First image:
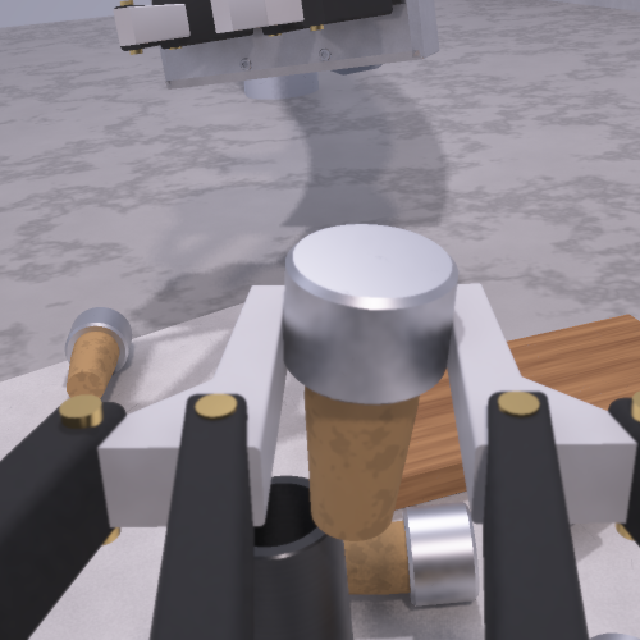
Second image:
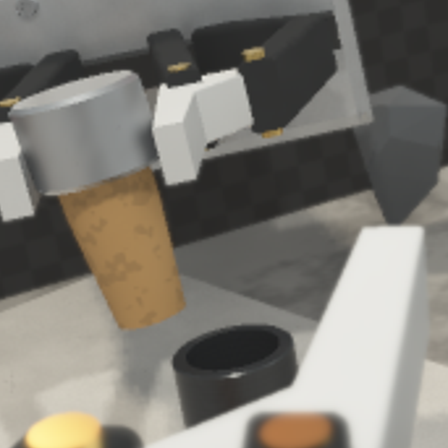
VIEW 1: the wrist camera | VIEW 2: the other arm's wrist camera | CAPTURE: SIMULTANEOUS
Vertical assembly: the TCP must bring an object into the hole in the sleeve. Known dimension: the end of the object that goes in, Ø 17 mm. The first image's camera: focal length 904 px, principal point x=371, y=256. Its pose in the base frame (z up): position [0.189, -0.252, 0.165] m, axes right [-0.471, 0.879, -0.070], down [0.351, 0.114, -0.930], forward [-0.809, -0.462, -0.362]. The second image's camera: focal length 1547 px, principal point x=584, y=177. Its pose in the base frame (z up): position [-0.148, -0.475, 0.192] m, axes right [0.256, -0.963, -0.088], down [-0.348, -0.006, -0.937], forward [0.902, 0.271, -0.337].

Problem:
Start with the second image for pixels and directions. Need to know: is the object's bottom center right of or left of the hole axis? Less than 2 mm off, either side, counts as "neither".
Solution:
Left
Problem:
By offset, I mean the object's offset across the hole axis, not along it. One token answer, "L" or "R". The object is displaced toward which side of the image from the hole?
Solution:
L
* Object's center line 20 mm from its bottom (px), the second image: x=117, y=218
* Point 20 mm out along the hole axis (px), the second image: x=214, y=252
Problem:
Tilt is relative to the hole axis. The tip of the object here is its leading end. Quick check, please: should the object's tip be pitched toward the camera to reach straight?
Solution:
No
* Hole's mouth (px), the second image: x=232, y=349
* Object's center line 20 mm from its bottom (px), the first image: x=360, y=409
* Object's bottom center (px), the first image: x=352, y=511
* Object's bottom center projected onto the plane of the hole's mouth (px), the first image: x=355, y=542
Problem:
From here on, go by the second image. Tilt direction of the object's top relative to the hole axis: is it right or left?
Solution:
Left
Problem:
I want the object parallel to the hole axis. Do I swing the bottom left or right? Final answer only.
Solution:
Left
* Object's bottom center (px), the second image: x=152, y=315
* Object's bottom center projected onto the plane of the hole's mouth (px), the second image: x=157, y=343
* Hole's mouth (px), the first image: x=274, y=513
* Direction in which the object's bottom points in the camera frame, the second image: [0.25, 0.93, 0.26]
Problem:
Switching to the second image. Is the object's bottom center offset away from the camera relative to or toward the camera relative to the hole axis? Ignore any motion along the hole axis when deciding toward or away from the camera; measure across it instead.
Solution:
Away
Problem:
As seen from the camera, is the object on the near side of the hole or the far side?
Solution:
far
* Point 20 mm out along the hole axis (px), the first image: x=261, y=412
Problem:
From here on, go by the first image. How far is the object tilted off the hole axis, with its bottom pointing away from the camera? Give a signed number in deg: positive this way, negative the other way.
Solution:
7
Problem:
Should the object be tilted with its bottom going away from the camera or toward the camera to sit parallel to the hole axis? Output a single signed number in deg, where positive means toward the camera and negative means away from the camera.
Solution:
7
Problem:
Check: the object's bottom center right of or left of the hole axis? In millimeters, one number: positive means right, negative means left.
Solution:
12.8
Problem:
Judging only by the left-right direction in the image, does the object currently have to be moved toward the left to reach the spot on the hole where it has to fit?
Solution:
Yes
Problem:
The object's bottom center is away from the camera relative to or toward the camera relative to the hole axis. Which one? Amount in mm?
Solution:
10.5 mm toward
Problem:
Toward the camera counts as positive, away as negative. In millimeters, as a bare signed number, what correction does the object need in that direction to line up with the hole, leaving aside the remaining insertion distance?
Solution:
-10.5
